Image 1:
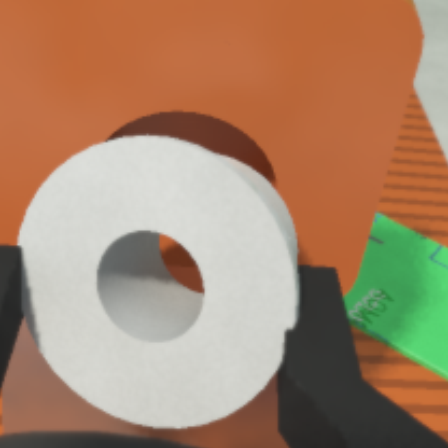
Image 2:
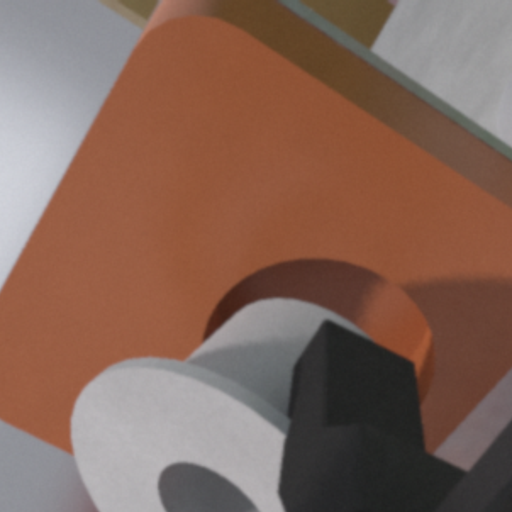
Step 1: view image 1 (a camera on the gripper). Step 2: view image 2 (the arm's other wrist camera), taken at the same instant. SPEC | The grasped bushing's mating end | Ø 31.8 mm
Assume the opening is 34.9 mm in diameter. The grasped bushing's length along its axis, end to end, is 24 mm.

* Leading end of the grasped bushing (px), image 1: [205, 246]
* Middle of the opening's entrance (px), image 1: [182, 193]
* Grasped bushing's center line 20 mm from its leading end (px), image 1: [160, 279]
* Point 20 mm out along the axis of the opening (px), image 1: [174, 263]
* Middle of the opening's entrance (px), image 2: [318, 361]
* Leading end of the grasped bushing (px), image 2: [318, 401]
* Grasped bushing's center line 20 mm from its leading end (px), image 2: [233, 495]
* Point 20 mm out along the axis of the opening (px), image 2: [310, 444]
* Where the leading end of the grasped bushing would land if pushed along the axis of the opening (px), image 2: [324, 332]
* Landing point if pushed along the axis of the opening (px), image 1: [209, 188]

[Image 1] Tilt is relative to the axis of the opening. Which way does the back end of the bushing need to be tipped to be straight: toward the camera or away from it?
The back end needs to be tipped away from the camera.

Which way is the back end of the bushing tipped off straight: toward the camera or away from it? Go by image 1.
The back end is tipped toward the camera.

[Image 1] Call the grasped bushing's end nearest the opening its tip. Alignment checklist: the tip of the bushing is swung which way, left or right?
right

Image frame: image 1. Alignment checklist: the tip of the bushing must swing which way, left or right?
left

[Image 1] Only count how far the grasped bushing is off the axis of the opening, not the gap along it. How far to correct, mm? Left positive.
4.9 mm

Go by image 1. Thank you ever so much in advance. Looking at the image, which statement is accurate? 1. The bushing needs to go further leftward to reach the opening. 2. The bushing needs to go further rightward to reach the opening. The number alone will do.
1

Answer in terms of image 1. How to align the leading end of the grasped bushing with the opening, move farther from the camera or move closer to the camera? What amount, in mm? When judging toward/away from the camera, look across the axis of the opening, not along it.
Farther, 1.8 mm

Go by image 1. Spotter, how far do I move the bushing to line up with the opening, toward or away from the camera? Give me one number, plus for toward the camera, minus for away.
-1.8 mm
